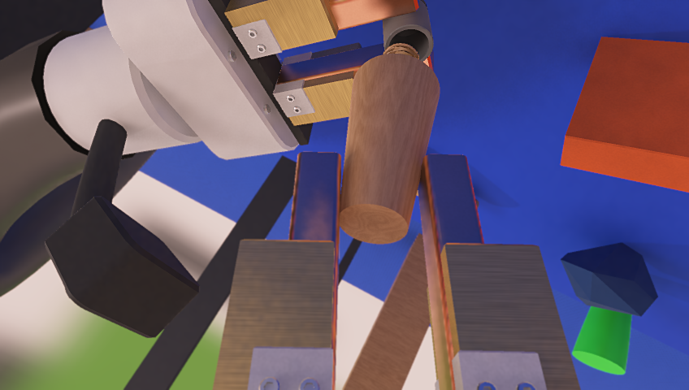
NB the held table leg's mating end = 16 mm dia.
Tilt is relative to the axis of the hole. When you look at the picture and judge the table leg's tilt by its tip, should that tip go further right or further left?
The tip should go further left.
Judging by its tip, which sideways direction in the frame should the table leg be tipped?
Left
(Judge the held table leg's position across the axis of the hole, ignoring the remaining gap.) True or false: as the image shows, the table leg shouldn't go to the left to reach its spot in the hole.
True
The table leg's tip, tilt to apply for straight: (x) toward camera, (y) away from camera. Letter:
x
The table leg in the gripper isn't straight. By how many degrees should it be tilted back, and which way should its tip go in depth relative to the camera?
3°, tip toward the camera
